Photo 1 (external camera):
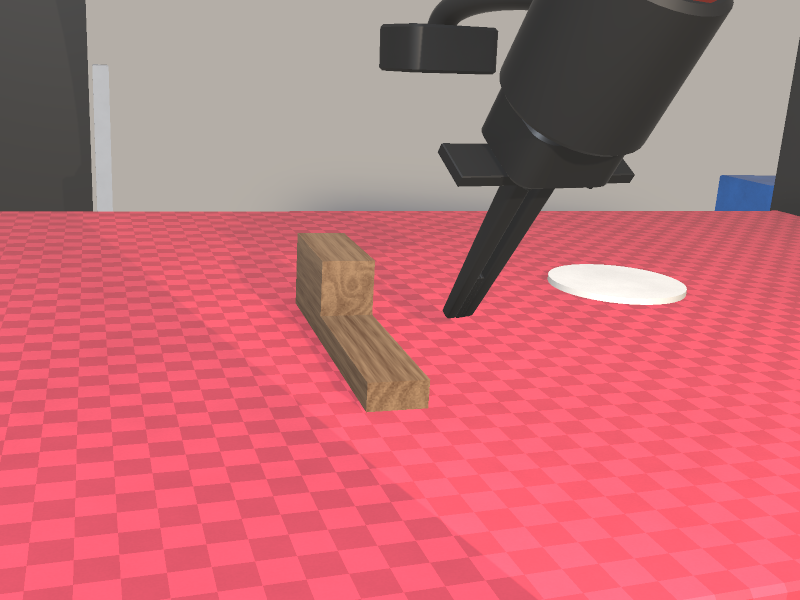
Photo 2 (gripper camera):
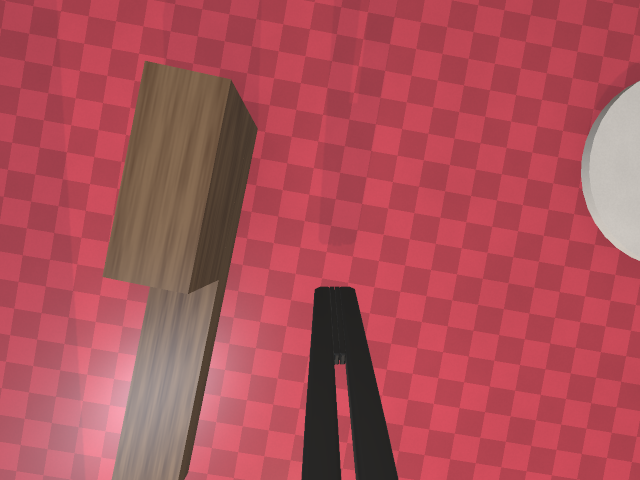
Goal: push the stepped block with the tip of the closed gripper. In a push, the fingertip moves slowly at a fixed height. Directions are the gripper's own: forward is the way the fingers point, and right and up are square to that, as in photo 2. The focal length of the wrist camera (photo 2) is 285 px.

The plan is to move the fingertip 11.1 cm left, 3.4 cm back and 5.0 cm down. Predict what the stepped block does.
It slides, and turns clockwise by about 25° (seen from above).
